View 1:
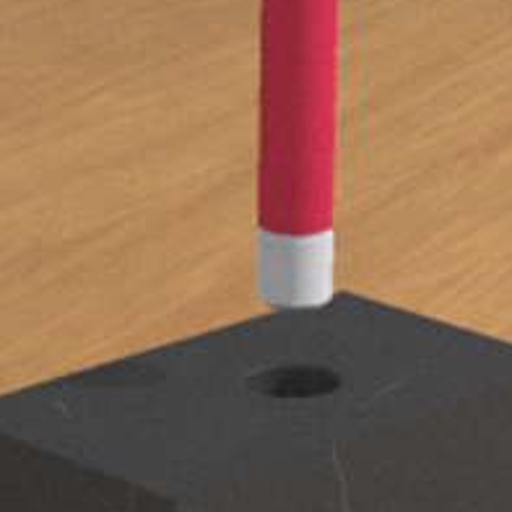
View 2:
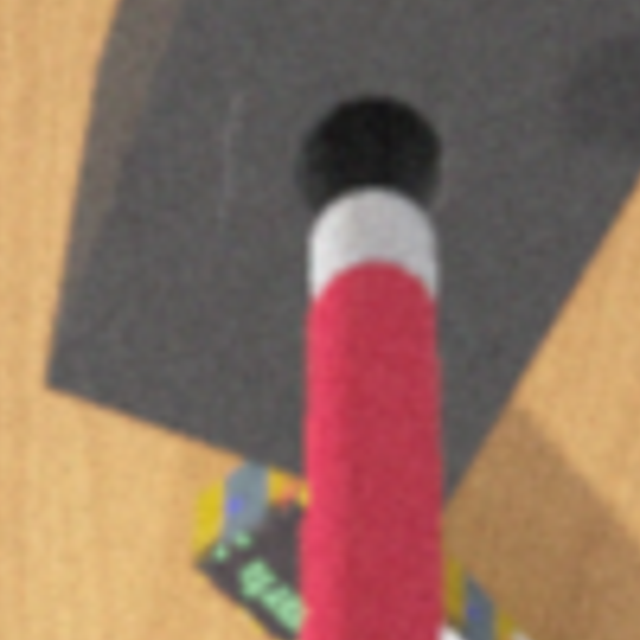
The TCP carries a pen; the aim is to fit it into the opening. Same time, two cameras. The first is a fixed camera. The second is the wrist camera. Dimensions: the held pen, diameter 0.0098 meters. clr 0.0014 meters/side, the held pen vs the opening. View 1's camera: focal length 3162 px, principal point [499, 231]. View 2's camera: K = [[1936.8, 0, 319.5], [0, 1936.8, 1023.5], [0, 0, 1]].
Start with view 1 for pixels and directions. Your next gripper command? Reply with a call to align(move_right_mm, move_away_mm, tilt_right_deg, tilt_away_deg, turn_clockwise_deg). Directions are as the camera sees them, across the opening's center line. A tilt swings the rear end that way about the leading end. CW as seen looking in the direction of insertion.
align(0.0, 0.0, 0, 0, 0)

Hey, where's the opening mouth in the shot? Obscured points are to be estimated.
[291, 380]

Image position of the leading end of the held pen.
[293, 301]

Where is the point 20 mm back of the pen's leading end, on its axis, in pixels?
[296, 153]

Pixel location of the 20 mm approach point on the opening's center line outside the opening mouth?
[294, 234]

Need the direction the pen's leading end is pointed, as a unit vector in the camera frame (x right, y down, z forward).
[-0.04, 0.96, 0.29]

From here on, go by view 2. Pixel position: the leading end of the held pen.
[373, 241]

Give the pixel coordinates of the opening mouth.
[373, 170]

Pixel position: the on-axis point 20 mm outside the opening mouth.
[373, 305]

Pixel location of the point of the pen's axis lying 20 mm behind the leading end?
[373, 388]

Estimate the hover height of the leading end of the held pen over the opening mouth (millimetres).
10.9

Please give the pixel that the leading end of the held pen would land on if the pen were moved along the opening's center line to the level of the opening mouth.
[373, 170]

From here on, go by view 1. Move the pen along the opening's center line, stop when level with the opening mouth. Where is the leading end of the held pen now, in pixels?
[291, 380]
